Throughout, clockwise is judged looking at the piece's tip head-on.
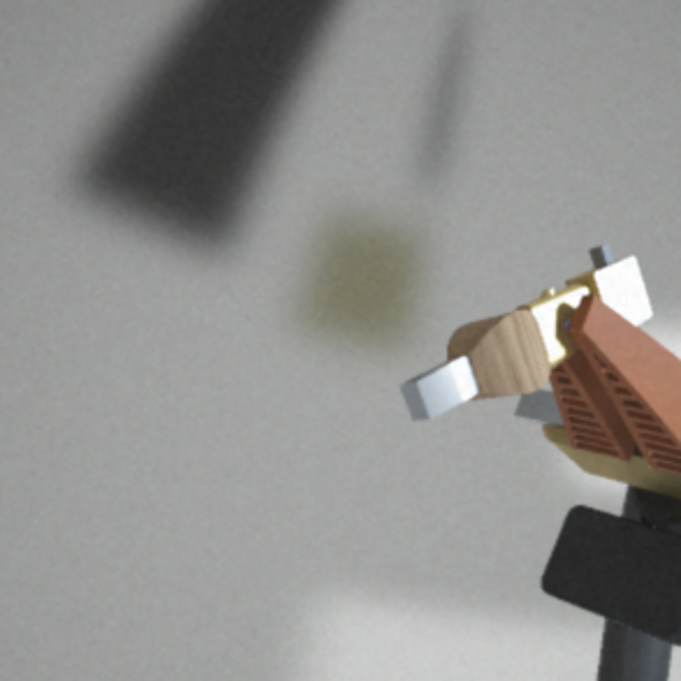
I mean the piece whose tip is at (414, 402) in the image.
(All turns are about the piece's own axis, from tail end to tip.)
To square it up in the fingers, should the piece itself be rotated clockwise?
yes
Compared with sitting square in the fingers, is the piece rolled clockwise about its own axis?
no
